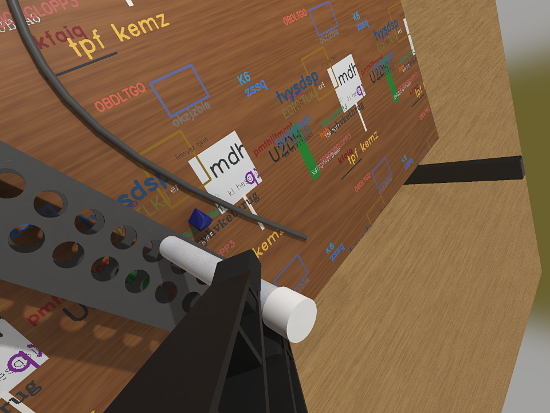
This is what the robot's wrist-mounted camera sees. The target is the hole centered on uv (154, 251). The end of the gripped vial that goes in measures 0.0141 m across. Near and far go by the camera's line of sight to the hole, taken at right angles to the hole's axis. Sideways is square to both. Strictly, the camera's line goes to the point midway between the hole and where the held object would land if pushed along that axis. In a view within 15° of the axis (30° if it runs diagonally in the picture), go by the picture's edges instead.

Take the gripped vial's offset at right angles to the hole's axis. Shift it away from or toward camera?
Toward
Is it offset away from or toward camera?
Away
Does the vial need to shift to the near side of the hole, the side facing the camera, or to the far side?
near
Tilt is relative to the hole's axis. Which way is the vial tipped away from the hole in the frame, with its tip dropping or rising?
rising
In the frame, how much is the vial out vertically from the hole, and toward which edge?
5.7 mm, toward the top edge
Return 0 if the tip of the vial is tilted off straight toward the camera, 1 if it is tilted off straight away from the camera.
0
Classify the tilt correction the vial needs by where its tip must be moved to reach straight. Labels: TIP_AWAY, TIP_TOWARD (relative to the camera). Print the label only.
TIP_AWAY
